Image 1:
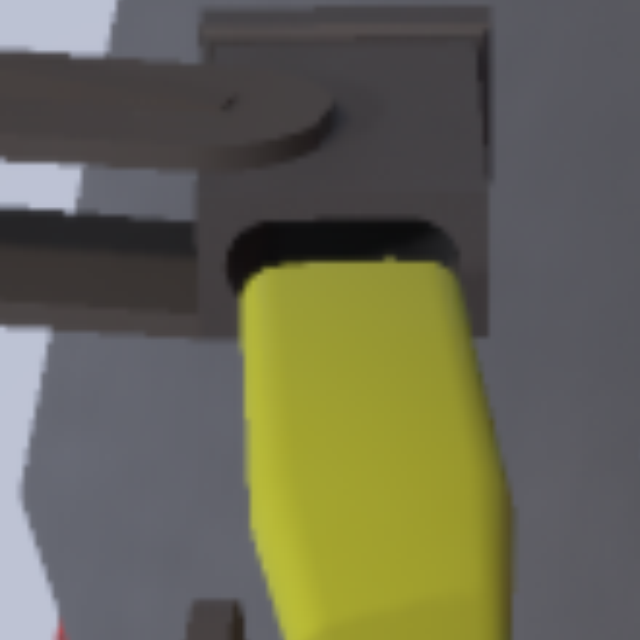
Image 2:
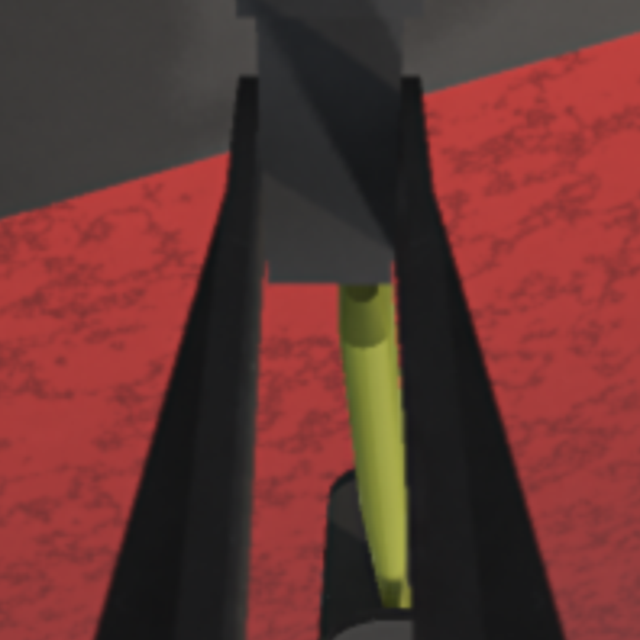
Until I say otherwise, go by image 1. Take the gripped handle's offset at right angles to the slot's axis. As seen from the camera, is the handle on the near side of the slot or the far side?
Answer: near
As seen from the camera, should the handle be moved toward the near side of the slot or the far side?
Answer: far
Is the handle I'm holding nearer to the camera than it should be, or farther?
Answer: It's nearer than it should be.
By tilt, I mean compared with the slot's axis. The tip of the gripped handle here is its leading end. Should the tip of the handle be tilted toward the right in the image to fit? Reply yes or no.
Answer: yes
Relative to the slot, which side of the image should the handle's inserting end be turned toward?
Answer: Right
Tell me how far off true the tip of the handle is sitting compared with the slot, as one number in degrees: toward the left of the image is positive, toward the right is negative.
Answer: 3°
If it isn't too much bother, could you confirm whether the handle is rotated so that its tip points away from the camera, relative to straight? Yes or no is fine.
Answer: Yes
